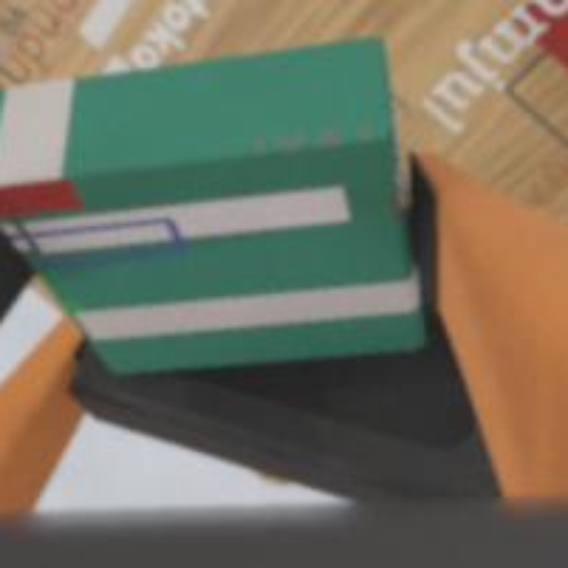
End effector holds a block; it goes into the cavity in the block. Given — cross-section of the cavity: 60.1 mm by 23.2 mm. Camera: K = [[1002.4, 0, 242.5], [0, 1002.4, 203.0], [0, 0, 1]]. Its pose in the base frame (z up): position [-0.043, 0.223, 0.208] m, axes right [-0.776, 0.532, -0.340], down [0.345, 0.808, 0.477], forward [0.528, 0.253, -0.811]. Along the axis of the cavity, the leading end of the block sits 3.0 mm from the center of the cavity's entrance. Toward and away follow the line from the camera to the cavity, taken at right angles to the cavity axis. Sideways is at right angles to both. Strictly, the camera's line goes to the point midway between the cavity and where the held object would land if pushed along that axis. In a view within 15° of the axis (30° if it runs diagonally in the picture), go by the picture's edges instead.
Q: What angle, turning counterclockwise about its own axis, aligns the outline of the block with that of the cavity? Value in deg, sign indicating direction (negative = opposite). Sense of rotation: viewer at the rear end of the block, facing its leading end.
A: -21
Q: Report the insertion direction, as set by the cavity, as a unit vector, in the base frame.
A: [0.43, 0.76, -0.49]
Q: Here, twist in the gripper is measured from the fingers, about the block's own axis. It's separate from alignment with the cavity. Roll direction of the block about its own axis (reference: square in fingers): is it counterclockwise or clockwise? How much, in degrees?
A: clockwise, 1°
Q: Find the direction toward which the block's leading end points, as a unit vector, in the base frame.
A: [0.45, 0.76, -0.47]
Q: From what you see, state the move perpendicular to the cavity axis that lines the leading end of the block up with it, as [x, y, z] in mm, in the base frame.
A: [-6.1, 4.3, 1.4]
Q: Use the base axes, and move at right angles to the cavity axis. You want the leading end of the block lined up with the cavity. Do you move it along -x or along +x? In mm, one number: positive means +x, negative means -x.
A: -6
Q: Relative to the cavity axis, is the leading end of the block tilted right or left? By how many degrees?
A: left, 2°
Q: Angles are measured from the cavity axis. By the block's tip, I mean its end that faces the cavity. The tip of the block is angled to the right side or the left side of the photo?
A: It is angled to the left side.
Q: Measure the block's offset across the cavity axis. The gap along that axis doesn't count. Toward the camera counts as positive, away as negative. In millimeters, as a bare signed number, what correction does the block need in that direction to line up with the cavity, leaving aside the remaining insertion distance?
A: 6
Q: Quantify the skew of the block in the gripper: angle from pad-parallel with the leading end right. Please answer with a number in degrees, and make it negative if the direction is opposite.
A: 8
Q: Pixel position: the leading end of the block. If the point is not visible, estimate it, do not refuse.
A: [263, 319]
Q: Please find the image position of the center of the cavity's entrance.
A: [306, 341]
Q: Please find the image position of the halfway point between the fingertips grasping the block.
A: [220, 209]
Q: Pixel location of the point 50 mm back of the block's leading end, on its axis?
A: [186, 143]
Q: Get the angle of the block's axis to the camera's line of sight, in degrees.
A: 29°
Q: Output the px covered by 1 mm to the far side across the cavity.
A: 5.4
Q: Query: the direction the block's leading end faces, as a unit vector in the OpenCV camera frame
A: [0.21, 0.54, 0.81]
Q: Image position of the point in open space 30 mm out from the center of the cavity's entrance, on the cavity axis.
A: [268, 254]
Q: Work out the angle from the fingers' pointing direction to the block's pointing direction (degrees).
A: 50°
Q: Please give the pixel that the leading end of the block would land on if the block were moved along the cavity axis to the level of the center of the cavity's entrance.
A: [267, 327]
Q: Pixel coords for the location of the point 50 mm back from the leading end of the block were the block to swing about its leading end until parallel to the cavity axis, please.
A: [177, 149]
